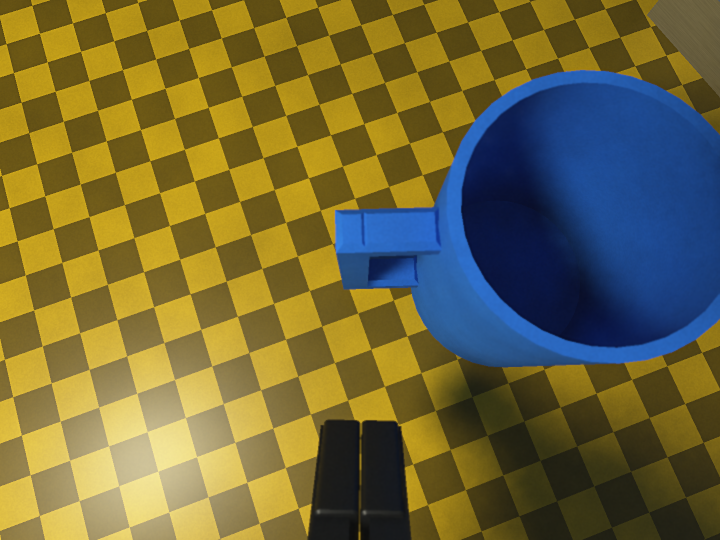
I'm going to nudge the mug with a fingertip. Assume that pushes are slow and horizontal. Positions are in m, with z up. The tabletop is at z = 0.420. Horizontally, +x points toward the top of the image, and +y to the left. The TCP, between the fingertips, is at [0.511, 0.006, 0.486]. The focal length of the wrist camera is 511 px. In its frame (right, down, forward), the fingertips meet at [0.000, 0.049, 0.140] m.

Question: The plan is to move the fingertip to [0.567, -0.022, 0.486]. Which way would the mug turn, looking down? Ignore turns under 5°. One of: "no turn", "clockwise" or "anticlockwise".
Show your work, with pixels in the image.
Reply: The push goes from [360, 449] to [455, 250].
In the image, it goes mostly up.
The center of mass is at [510, 257]. Projected to the push's height, it's at [533, 239].
The push's line passes left of the center of mass.
Pushing up, left of the center of mass, turns it clockwise.
Answer: clockwise

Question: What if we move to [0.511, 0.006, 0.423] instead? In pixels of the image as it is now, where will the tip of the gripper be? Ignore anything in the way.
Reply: [360, 426]

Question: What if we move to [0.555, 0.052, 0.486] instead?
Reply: [203, 290]

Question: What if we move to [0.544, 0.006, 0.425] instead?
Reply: [360, 341]

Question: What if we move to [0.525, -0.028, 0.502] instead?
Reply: [498, 397]

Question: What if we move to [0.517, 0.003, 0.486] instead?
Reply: [369, 427]

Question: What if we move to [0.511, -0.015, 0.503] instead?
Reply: [447, 460]

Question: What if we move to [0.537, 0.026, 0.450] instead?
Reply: [304, 357]

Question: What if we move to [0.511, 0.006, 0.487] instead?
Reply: [360, 450]
